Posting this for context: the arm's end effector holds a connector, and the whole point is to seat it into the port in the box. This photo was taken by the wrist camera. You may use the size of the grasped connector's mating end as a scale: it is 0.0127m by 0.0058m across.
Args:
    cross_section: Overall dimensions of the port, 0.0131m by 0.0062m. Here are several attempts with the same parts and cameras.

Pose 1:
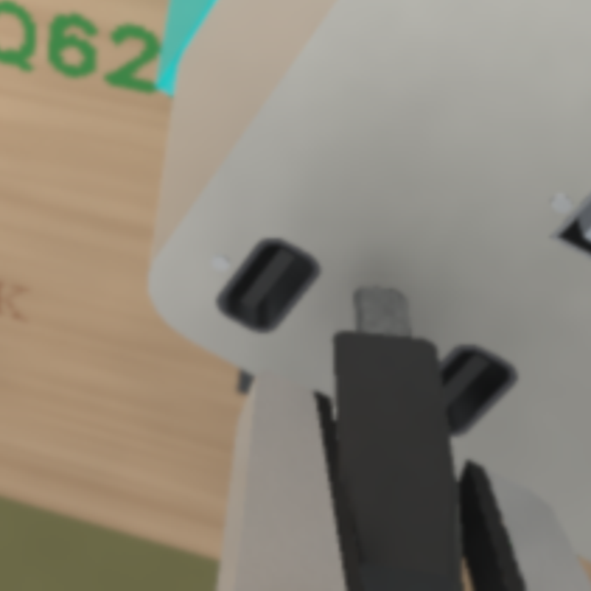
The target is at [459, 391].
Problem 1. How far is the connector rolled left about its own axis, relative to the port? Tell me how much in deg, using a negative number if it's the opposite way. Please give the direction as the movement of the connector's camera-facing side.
+33
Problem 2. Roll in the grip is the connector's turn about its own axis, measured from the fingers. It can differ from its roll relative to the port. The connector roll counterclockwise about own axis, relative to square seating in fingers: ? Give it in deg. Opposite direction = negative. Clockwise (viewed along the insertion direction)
+27
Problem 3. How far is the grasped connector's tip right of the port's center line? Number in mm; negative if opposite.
-7
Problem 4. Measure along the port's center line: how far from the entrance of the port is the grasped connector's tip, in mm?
1 mm

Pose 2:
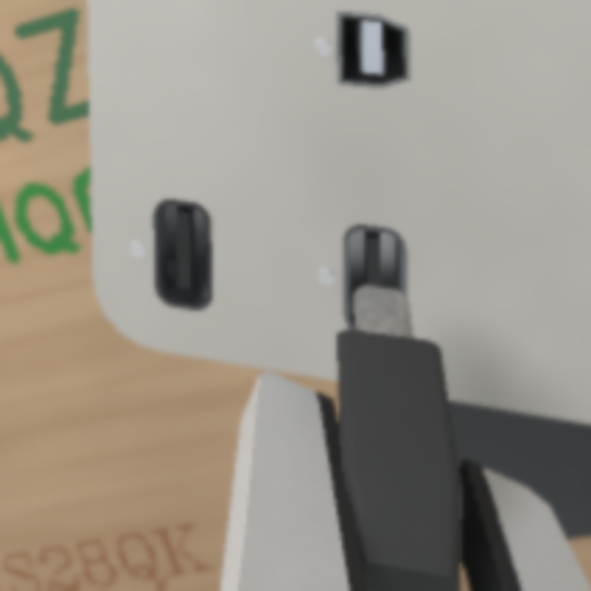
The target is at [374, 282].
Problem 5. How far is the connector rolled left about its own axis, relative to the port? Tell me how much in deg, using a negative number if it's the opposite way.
+2
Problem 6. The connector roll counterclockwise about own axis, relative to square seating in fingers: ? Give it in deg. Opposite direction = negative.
+23
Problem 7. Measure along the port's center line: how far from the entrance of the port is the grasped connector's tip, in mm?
13 mm

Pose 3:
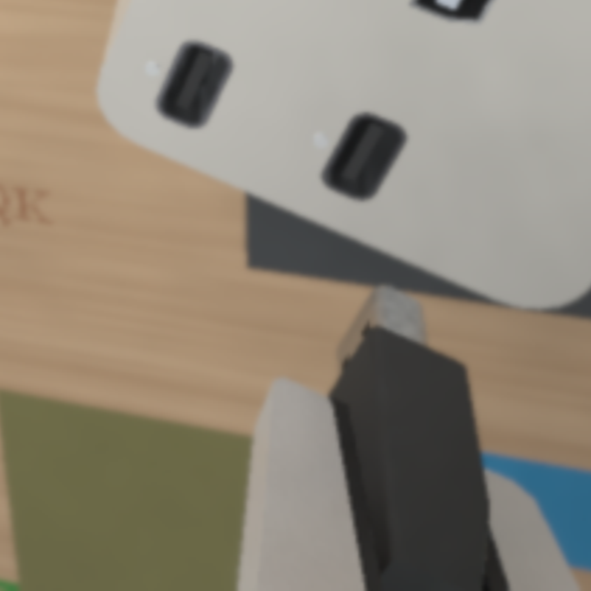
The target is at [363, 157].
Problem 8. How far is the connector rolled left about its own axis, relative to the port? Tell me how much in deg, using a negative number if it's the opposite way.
0
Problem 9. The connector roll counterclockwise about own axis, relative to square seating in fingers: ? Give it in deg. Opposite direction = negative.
0
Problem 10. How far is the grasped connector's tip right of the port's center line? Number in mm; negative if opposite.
0
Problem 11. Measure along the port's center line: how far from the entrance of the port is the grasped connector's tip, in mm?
22 mm

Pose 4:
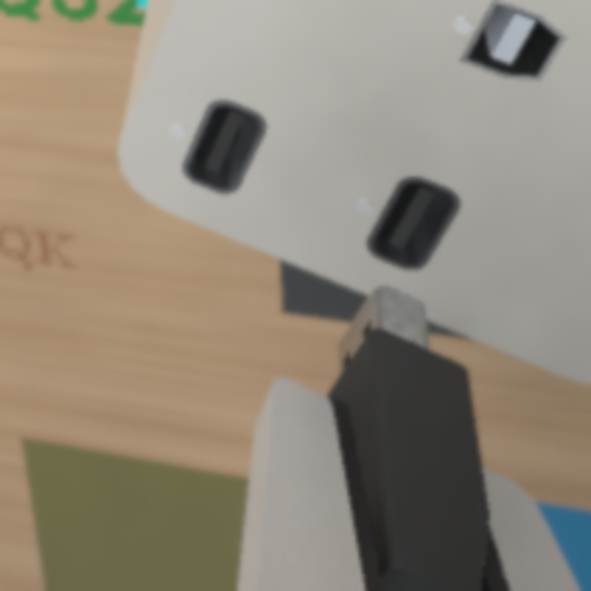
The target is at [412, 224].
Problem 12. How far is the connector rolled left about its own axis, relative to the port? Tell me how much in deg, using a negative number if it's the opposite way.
-2
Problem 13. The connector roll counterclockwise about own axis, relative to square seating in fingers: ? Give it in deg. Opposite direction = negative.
0
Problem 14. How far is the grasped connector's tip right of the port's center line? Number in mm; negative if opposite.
-5
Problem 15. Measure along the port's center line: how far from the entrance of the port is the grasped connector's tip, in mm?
12 mm

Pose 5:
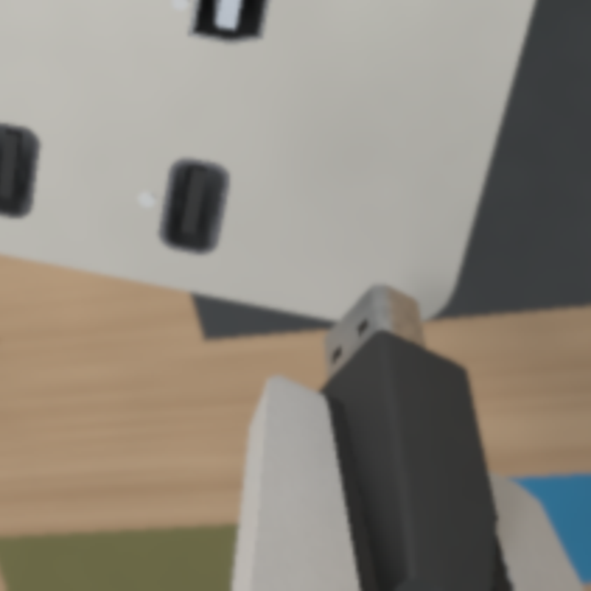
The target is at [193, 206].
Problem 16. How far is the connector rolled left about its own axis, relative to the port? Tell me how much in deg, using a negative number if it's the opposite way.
-18
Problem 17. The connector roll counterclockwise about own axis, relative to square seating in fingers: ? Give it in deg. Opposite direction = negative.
-7
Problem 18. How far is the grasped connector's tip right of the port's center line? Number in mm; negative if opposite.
+19
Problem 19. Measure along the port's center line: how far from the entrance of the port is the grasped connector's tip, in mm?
12 mm

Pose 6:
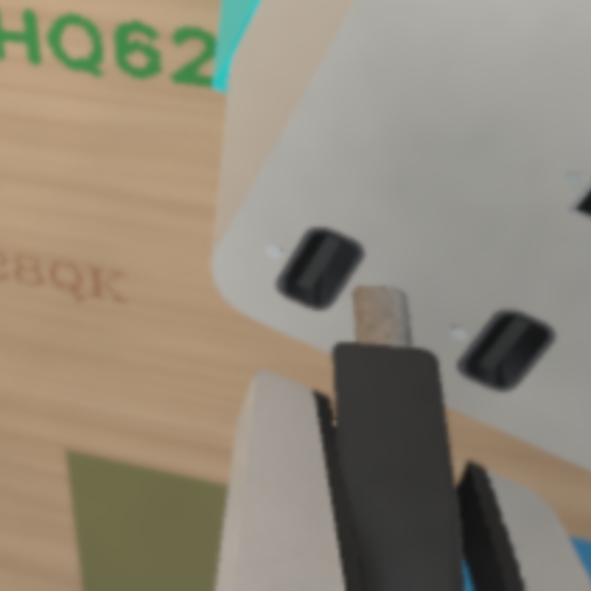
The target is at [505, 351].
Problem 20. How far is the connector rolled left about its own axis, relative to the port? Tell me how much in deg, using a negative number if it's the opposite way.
+27
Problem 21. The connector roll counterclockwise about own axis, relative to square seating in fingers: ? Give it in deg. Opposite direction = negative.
+27
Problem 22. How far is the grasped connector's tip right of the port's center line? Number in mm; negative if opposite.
-13
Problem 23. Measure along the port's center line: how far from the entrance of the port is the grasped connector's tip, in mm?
11 mm

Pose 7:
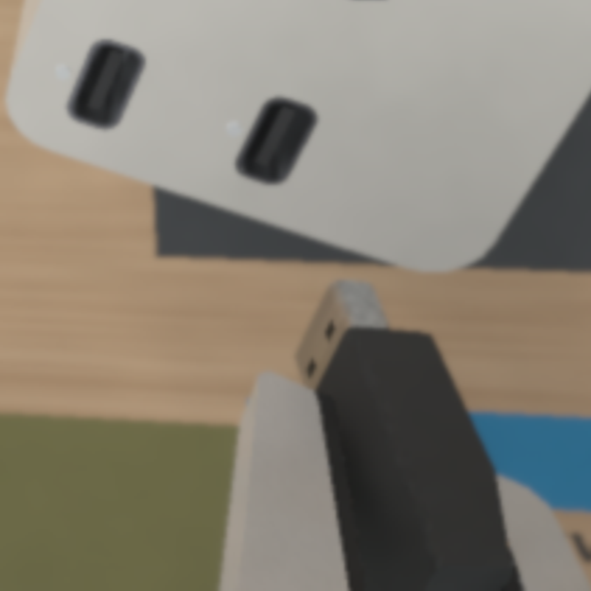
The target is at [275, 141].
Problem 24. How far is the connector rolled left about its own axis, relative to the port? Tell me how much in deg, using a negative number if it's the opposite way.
+1
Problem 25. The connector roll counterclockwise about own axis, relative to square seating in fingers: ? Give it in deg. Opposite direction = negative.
+1
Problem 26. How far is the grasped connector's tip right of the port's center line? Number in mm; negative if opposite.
+4
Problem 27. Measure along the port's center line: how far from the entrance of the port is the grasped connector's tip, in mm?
22 mm

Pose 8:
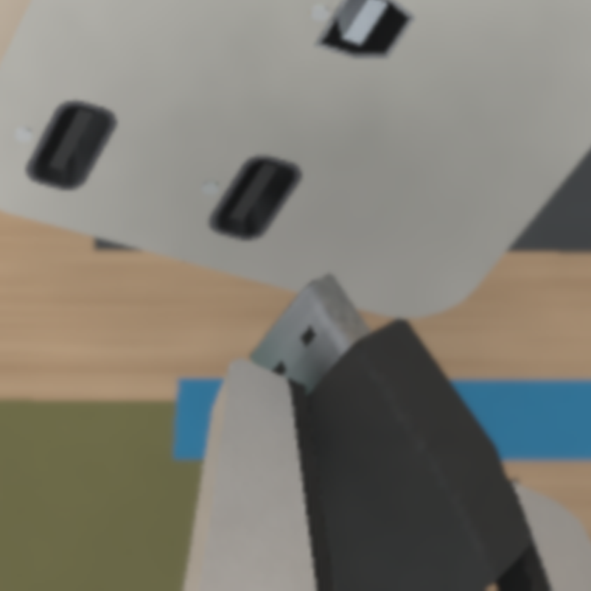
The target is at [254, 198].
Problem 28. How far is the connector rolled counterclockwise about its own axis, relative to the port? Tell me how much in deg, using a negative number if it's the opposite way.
-9
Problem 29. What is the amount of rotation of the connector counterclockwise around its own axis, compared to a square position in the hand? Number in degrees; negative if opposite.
-15
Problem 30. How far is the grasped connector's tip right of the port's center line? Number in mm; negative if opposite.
+2
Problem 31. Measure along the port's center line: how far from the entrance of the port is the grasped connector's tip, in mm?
13 mm
